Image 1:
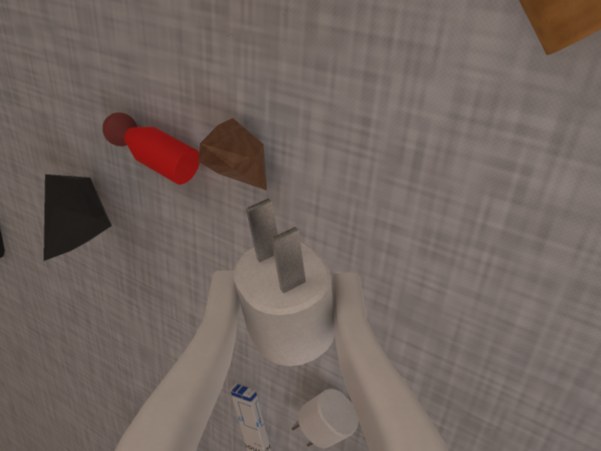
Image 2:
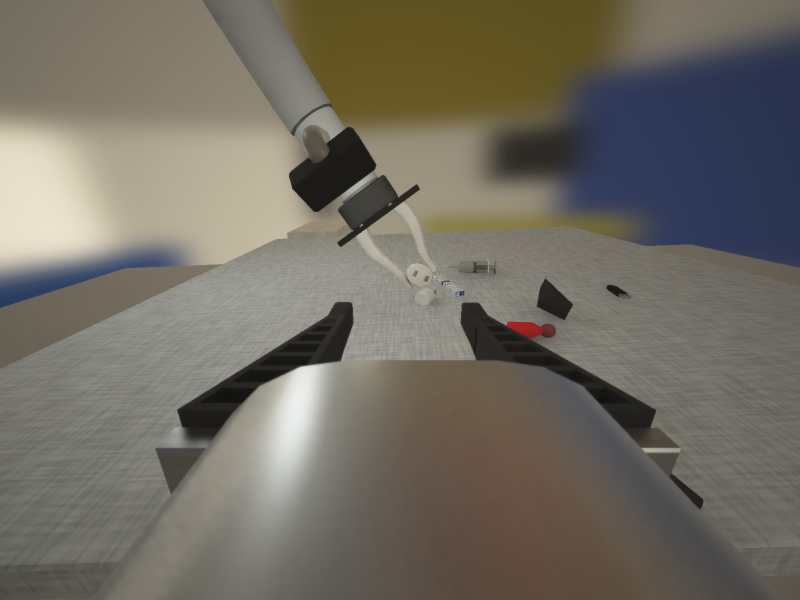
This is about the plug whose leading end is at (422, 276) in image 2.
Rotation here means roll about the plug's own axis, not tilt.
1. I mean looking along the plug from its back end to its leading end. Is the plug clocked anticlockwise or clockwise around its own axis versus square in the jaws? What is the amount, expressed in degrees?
clockwise, 30 degrees

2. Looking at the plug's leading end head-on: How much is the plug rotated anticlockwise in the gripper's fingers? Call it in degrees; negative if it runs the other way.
30

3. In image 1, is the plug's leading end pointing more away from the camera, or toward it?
toward
